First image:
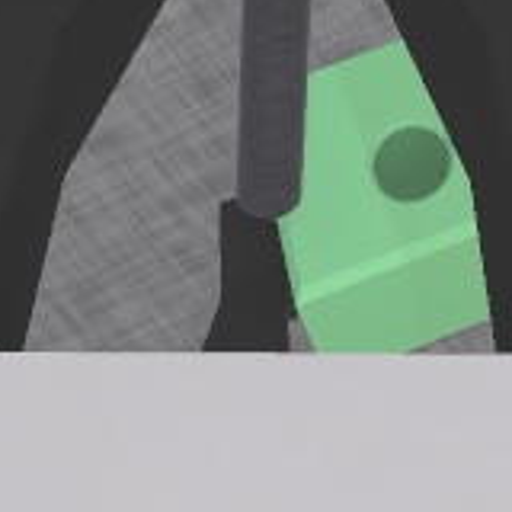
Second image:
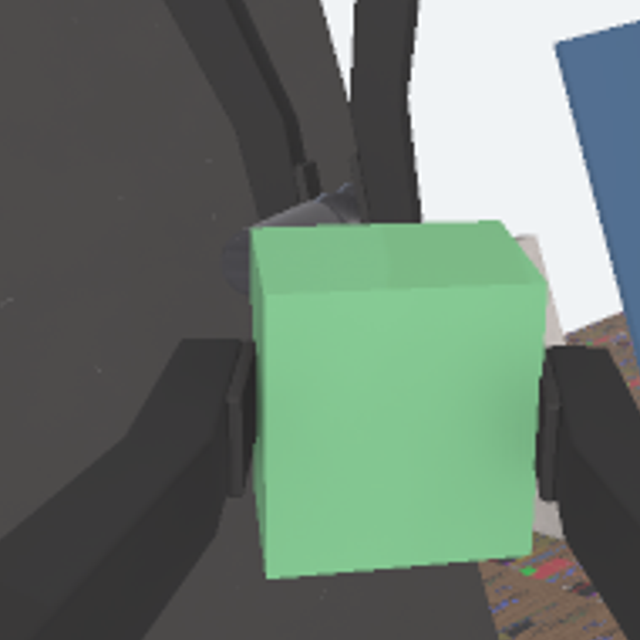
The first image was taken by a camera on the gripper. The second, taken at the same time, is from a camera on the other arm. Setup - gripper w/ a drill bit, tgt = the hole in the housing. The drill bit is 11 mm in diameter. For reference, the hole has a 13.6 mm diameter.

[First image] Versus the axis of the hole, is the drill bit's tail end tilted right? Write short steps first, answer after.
Leading end at [268, 197]
30 mm back along its center line: [274, 43]
If it were straight, that would be at [221, 88]
The difference has a component of 63.8 px right
At about 6.66 px/mm, that's 63.8 / 6.66 = 9.6 mm
Its tail end leans asin(9.6 / 30) = 19° that way, so its leading end points left
Final answer: yes
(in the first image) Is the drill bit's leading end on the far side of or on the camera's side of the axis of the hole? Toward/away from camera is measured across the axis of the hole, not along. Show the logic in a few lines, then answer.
The first image: leading end at [268, 197], hole at [410, 159]
The second image: leading end at [252, 263], hole at [415, 317]
Let g be the gap along the axis, d the offset away from the first image's camera, and s the offset to the right in the first image
s ≈ -24.5 mm
In the first image it looks 1.7 mm out along the axis: 0.54 g + 0.84 d + 0.08 s = 1.7
In the second image it looks 18.6 mm out along the axis: 0.42 g - 0.8 d - 0.44 s = 18.6
Solving: g = 12.1 mm, d = -3.4 mm
Final answer: camera's side
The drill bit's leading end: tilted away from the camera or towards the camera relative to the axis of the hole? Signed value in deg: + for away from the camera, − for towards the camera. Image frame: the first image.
-11
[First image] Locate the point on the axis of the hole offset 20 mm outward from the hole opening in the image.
[389, 91]
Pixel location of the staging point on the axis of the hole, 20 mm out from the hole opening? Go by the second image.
[394, 271]
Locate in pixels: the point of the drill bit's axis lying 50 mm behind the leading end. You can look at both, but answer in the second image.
[317, 227]
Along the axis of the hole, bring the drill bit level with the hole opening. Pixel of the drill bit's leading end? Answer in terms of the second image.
[257, 292]
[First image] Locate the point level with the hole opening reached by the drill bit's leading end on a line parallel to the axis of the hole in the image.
[285, 237]
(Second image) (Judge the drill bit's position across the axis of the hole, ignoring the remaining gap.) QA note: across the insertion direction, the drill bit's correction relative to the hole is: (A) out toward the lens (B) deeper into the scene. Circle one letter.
B
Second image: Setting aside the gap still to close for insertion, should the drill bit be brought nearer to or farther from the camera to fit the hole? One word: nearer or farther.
farther
